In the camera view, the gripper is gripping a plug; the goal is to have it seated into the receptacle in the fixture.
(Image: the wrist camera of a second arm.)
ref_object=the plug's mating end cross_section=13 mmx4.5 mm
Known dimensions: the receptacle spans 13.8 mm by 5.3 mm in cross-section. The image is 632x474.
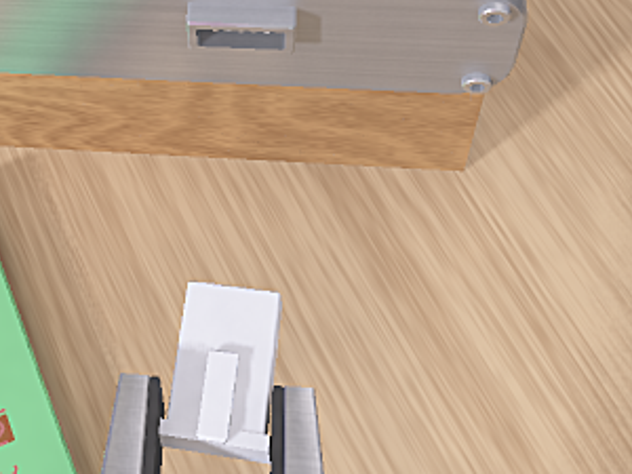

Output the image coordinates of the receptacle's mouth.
(240, 39)
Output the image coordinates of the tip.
(235, 292)
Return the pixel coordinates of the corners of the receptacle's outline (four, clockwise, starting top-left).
(196, 28), (286, 32), (285, 50), (197, 46)
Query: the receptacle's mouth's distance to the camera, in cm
21.9 cm
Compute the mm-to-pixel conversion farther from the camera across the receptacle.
3.3
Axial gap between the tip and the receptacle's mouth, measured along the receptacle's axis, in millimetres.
38.6 mm
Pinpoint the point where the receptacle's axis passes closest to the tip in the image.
(232, 280)
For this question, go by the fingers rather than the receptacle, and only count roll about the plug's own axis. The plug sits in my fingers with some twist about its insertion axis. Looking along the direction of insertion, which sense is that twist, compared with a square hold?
Counterclockwise
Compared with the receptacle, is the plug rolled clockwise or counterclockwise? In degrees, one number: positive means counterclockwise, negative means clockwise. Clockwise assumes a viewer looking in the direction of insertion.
+4.4
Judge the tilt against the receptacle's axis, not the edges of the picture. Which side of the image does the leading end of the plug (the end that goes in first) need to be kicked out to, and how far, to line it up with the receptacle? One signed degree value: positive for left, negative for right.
5.6°
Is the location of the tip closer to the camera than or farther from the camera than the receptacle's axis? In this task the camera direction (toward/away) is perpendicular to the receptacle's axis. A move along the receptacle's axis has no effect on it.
farther
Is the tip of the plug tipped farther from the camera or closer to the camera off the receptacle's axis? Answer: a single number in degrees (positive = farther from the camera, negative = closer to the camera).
+1.2
